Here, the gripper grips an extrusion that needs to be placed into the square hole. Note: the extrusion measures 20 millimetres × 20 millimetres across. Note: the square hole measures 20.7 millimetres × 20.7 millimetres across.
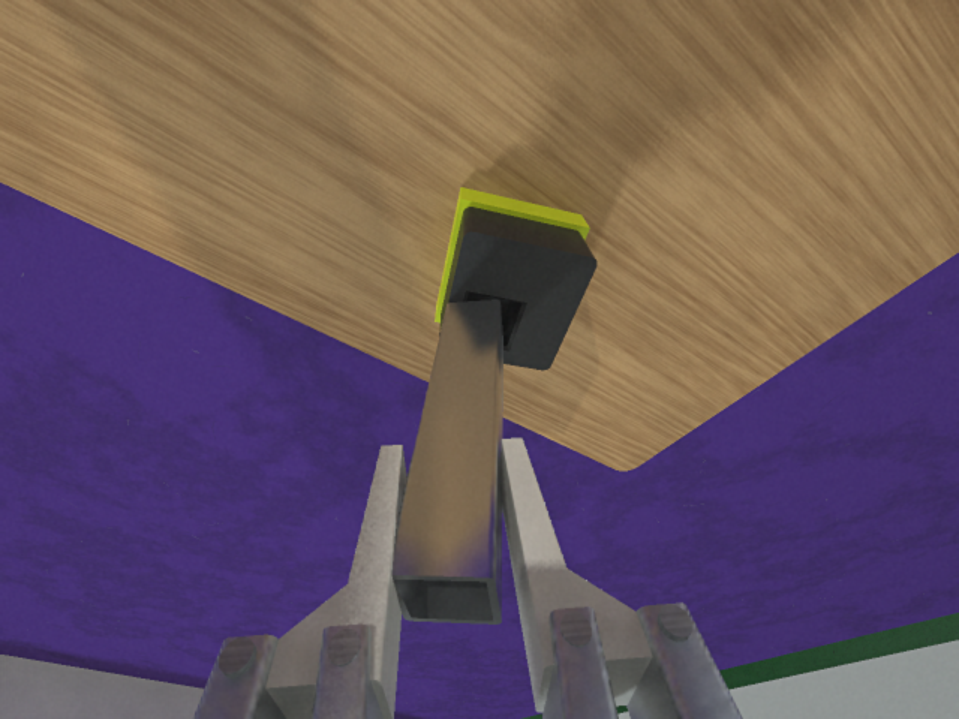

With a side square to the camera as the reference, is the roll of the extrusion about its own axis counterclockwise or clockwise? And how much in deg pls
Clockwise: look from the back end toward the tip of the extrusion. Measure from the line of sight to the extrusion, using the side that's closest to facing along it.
11 degrees counterclockwise
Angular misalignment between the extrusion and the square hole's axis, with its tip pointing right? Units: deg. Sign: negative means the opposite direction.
5
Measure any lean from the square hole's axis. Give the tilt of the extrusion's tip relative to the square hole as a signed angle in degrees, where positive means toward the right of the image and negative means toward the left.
+5°
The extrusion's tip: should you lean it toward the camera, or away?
toward
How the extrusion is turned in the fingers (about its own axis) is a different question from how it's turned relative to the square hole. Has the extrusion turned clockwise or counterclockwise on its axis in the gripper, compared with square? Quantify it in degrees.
6 degrees counterclockwise
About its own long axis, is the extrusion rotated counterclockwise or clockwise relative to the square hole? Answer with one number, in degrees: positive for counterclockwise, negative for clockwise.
19
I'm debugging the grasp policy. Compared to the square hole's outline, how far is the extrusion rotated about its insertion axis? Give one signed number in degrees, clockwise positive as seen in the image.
-19°
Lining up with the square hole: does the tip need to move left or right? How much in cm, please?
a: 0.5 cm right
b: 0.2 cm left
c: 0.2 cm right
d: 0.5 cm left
a
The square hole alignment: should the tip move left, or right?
right
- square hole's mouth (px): [488, 322]
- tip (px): [475, 324]
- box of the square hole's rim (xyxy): [457, 294, 522, 348]
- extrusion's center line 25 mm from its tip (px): [471, 365]
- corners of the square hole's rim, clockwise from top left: [468, 294], [522, 305], [507, 348], [457, 339]
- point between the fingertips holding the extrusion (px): [453, 468]
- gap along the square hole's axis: 0.2 cm
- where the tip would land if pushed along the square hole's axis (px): [475, 321]
